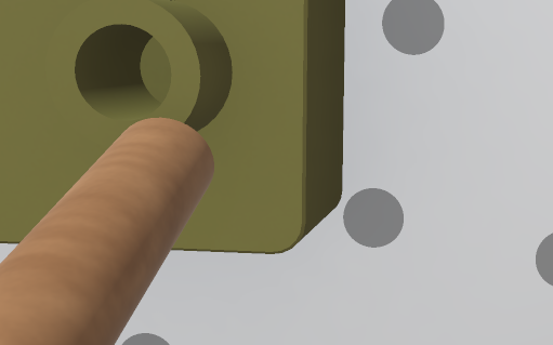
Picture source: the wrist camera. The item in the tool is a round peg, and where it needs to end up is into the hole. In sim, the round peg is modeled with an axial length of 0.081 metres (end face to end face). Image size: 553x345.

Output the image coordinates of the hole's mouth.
(123, 72)
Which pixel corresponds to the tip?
(165, 162)
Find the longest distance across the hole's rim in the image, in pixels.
99
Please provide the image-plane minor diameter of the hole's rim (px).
93
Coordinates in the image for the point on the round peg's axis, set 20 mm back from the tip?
(108, 237)
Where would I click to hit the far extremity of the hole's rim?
(76, 82)
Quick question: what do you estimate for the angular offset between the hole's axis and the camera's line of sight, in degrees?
25
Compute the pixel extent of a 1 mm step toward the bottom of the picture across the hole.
7.6
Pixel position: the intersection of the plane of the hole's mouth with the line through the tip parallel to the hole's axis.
(173, 159)
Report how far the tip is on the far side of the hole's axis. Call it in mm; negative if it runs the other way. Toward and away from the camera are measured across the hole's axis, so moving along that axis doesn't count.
-3.7
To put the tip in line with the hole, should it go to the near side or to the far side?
Far side
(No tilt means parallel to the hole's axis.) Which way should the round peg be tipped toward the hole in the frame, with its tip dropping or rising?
dropping
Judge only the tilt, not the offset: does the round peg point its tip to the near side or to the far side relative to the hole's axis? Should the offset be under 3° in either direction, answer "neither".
neither
